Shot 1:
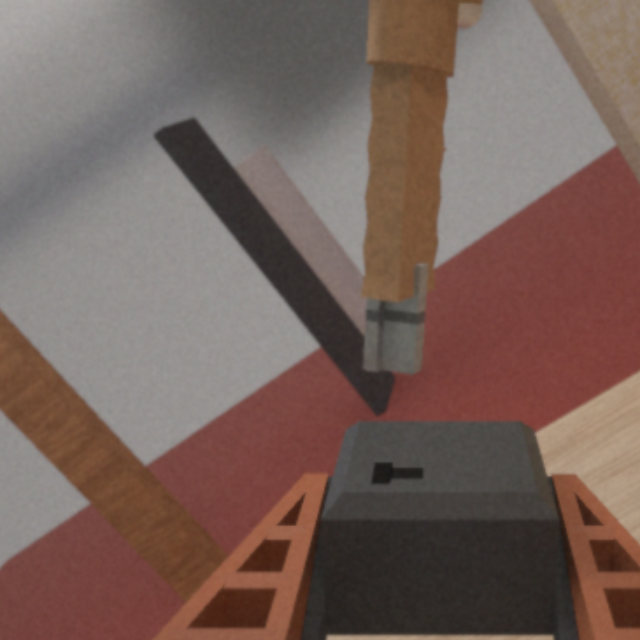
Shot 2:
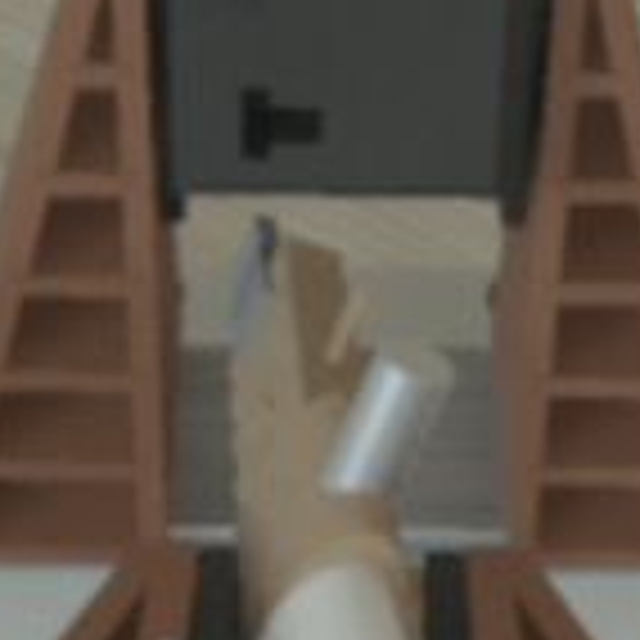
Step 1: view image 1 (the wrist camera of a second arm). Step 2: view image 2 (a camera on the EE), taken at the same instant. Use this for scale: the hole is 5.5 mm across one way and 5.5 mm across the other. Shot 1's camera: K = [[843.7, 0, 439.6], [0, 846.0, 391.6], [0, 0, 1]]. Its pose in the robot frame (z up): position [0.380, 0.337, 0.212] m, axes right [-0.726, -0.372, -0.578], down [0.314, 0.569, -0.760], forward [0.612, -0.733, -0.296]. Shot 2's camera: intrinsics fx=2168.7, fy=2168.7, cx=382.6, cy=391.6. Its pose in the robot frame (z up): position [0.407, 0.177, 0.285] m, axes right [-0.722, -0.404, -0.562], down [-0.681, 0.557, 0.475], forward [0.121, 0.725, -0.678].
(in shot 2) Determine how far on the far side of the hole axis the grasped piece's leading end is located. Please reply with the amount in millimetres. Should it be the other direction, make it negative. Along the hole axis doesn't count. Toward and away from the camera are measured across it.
2.5

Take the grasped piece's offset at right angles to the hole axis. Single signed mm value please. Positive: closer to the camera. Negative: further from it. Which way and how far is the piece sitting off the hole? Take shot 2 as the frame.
-2.5

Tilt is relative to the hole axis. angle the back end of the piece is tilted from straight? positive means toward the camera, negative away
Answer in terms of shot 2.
+4°

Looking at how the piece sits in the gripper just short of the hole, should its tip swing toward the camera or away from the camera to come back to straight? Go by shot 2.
Its tip should swing 4° toward the camera.

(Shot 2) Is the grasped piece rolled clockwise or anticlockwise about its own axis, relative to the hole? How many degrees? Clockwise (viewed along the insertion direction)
20° clockwise

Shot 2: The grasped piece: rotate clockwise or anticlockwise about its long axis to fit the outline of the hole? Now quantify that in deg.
20° anticlockwise

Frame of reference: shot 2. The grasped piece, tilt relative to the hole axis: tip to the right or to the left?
left

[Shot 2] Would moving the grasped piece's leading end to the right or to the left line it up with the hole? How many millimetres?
0.1 mm left
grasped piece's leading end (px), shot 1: (395, 368)
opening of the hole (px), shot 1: (398, 473)
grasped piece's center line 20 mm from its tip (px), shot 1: (407, 162)
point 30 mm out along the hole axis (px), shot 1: (392, 189)
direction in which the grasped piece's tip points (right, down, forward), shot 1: [-0.07, 0.96, 0.27]
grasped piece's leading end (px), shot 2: (278, 254)
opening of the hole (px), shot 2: (281, 125)
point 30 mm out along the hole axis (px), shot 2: (272, 375)
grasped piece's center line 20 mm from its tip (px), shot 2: (297, 418)
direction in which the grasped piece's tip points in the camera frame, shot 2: [-0.09, -0.51, 0.85]
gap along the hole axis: 12.7 mm
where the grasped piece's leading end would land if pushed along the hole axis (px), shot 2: (282, 157)
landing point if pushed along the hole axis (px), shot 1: (397, 483)
